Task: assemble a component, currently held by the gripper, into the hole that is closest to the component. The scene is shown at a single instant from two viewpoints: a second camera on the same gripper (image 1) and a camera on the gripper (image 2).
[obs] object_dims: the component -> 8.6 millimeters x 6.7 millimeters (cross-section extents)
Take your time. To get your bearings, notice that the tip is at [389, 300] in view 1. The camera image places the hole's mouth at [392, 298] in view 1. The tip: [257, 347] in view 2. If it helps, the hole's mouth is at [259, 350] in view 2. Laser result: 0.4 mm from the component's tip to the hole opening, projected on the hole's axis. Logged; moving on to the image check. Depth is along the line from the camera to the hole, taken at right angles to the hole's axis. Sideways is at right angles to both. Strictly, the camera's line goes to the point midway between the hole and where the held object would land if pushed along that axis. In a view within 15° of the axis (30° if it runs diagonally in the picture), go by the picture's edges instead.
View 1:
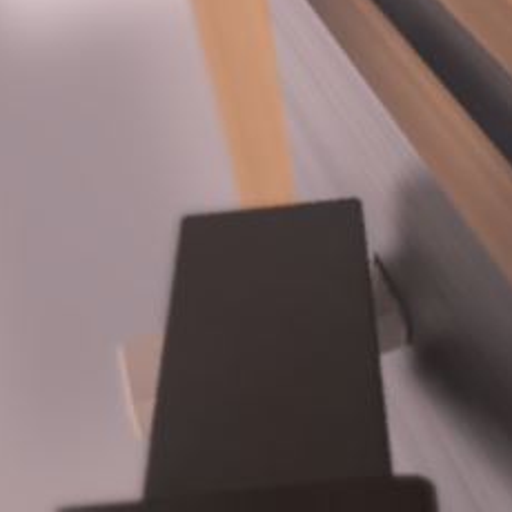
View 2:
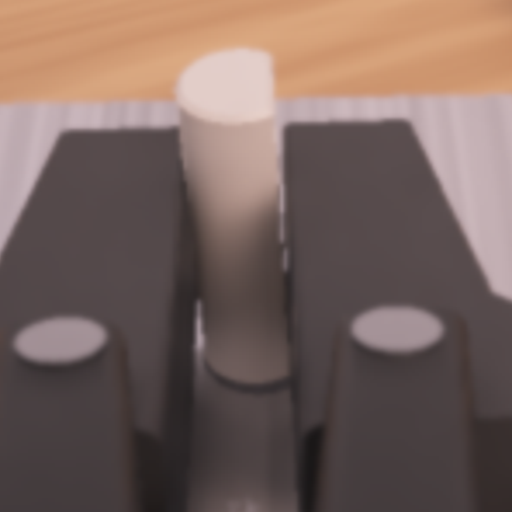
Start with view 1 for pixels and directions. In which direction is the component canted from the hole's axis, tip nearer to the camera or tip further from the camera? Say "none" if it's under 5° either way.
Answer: none
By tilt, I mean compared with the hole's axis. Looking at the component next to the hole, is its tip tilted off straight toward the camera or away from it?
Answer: Its tip is tilted off toward the camera.
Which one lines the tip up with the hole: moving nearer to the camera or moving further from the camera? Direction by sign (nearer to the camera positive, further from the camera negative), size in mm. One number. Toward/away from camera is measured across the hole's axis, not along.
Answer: +0.1
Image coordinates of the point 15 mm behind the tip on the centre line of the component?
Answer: [237, 354]
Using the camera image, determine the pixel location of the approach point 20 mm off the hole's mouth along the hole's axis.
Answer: [189, 373]
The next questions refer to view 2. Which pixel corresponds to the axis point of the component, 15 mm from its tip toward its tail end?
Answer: [245, 198]
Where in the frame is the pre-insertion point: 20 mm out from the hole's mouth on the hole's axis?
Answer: [252, 154]
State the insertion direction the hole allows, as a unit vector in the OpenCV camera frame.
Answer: [0.03, 0.75, 0.66]
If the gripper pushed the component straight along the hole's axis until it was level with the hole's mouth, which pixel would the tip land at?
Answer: [257, 350]
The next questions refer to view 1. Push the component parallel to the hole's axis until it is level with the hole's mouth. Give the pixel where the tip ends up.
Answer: [393, 299]
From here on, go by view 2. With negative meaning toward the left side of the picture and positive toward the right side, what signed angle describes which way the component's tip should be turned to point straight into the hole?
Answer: -1.6°
